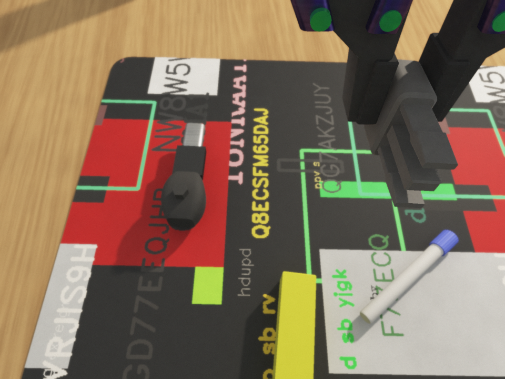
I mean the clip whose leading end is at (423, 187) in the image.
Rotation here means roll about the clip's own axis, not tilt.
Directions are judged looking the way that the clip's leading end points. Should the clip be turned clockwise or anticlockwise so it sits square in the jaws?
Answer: Clockwise
